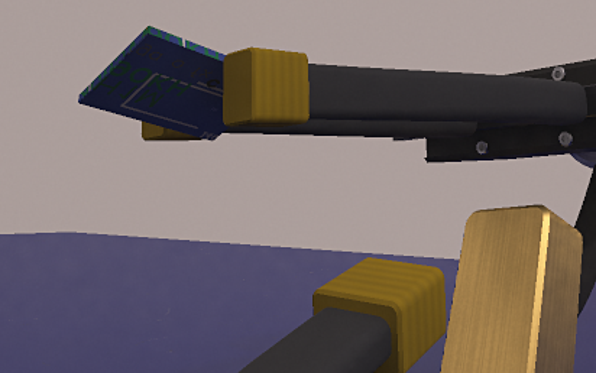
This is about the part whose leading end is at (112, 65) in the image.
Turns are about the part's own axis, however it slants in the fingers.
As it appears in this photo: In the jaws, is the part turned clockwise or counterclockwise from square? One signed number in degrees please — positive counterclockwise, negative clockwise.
27
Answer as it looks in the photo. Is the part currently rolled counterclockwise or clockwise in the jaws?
Counterclockwise
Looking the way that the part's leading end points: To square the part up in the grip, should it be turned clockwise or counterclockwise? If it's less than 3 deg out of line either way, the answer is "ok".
Counterclockwise
